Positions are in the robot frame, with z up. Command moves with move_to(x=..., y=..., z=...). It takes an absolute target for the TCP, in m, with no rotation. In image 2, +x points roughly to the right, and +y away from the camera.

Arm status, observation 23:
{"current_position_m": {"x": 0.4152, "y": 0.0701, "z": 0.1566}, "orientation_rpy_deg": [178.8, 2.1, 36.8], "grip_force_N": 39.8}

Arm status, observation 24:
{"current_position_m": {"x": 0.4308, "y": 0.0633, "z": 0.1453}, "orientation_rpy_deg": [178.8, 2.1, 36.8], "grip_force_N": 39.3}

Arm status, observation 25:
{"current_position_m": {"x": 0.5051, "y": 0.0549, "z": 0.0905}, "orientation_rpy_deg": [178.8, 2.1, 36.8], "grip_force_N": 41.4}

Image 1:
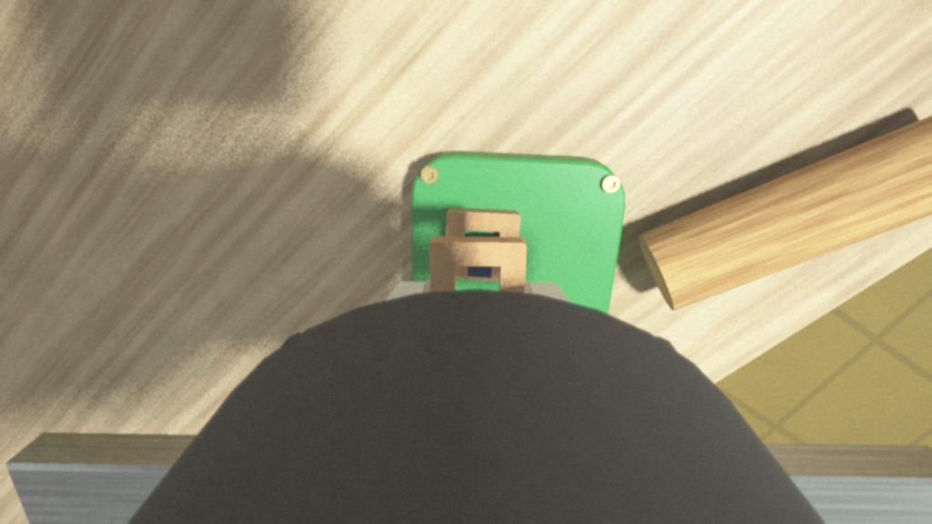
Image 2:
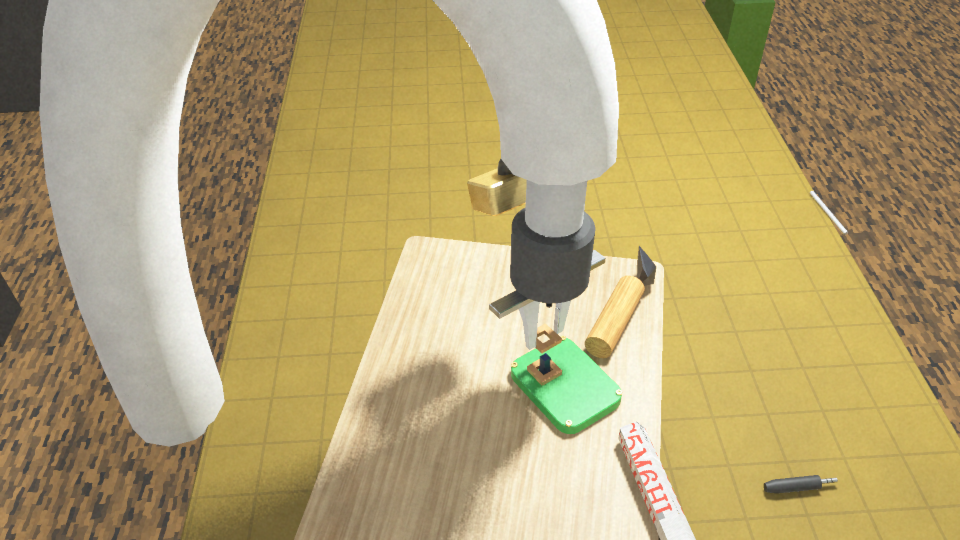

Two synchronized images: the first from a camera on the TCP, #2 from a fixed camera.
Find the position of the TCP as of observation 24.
{"x": 0.4308, "y": 0.0633, "z": 0.1453}
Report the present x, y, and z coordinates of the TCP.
{"x": 0.5051, "y": 0.0549, "z": 0.0905}
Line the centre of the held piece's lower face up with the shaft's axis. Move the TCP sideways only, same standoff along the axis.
move_to(x=0.5071, y=0.0521, z=0.0905)
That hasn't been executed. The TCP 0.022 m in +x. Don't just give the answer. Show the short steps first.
Now at {"x": 0.5051, "y": 0.0549, "z": 0.0905}
Move by {"x": 0.0220, "y": 0.0000, "z": 0.0000}
x: 0.5051 + 0.0220 = 0.5271
y: 0.0549 + 0.0000 = 0.0549
z: 0.0905 + 0.0000 = 0.0905
Answer: move_to(x=0.5271, y=0.0549, z=0.0905)
